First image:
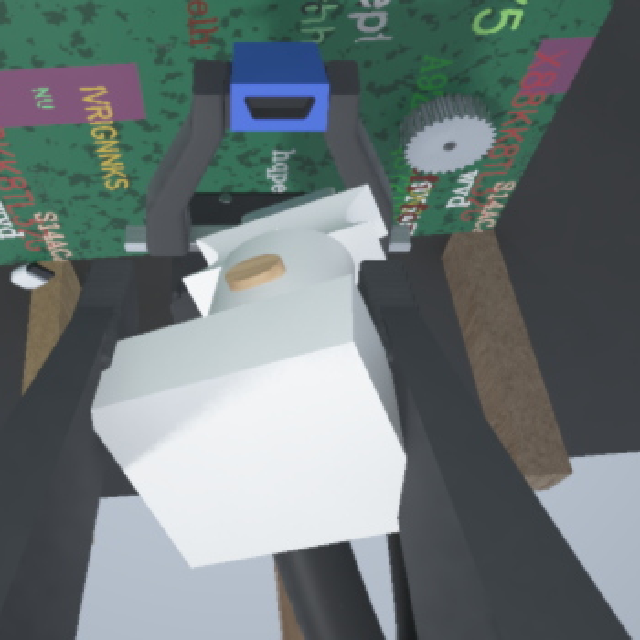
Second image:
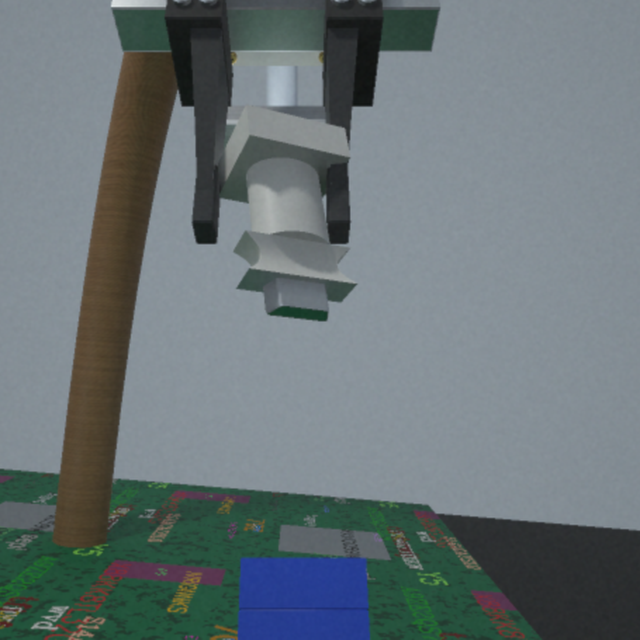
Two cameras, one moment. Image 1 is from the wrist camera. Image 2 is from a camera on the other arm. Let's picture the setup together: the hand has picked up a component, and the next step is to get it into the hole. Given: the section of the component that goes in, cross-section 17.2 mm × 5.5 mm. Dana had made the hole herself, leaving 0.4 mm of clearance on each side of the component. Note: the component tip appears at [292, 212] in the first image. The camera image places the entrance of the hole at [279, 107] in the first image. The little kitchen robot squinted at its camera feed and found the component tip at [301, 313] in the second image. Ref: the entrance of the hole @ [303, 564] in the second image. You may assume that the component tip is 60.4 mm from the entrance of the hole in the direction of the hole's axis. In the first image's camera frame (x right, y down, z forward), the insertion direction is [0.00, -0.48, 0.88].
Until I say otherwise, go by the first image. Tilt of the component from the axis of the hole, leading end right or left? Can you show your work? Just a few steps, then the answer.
Leading end at [292, 212]
50 mm back along its center line: [266, 430]
If it were straight, that would be at [317, 431]
The difference has a component of 50.9 px left
At about 8.9 px/mm, that's 50.9 / 8.9 = 5.7 mm
Its rear end leans asin(5.7 / 50) = 7° that way, so its leading end points right
Final answer: Right

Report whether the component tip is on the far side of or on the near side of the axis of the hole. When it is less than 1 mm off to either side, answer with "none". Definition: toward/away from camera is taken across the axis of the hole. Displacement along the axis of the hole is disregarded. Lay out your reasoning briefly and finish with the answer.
The first image: leading end at [292, 212], hole at [279, 107]
The second image: leading end at [301, 313], hole at [303, 564]
Let g be the gap along the axis, d the offset away from the first image's camera, and s the offset to the right in the first image
s ≈ 0.2 mm
In the first image it looks 18.2 mm out along the axis: 0.36 g + 0.93 d = 18.2
In the second image it looks 58.8 mm out along the axis: 0.98 g + 0.18 d - 0.02 s = 58.8
Solving: g = 60.7 mm, d = -3.9 mm
Final answer: Near side

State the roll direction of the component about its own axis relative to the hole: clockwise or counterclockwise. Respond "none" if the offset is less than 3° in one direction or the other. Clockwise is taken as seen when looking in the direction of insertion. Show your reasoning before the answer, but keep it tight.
Across its leading end, its midline runs from [250, 226] to [336, 198]
Matched to the hole, that would run from [246, 210] to [339, 215]
So it's rolled about 24° counterclockwise
Final answer: Counterclockwise
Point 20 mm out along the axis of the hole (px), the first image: [283, 139]
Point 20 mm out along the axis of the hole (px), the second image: [302, 466]
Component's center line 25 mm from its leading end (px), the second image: [290, 233]
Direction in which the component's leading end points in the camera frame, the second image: [0.11, 0.85, -0.51]
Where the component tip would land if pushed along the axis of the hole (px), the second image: [301, 567]
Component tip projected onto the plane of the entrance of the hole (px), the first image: [278, 93]
